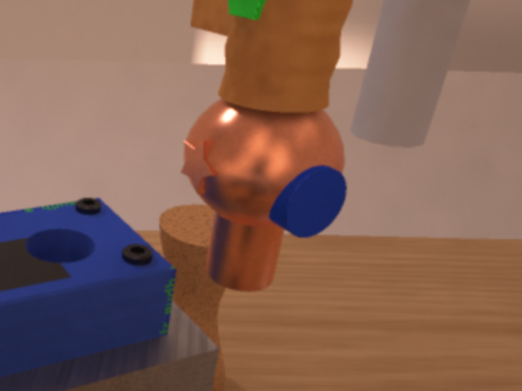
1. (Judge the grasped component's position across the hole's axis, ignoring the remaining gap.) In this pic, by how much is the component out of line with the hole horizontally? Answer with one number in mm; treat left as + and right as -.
-34.2 mm
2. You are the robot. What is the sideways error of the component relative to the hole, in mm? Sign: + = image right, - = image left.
+34.2 mm
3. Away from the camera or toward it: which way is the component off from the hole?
toward
